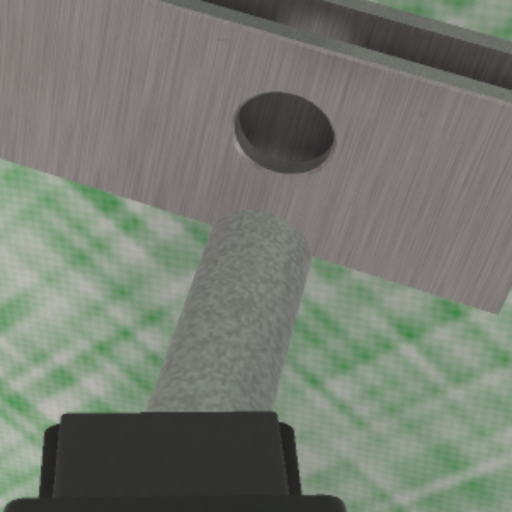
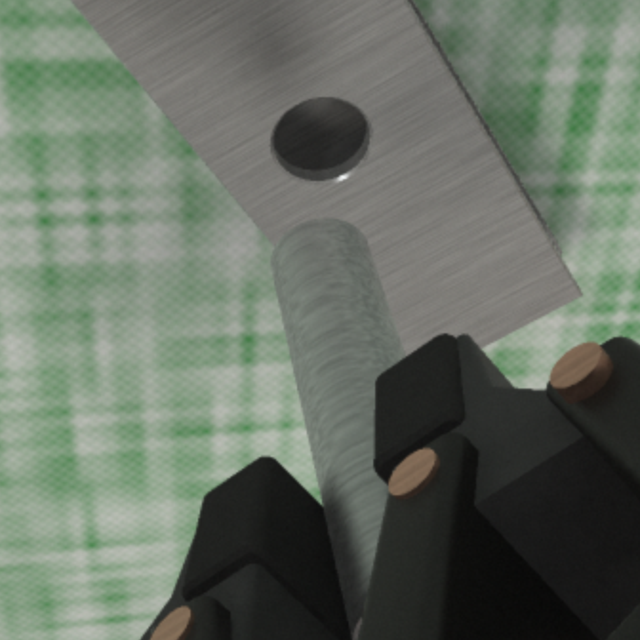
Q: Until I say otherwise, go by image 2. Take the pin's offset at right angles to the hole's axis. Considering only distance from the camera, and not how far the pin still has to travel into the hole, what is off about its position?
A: It is too close to the camera

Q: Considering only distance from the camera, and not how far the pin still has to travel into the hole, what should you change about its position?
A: Move it farther from the camera

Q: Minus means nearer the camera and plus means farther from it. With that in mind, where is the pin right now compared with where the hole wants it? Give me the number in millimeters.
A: -1 mm

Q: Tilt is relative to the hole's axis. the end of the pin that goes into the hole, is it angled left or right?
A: left

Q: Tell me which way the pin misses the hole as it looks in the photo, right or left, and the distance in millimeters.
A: Left, 4 millimeters

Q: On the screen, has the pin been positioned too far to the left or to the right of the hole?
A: It has been positioned too far to the left.

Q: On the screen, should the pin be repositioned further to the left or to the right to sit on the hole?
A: It should be repositioned further to the right.
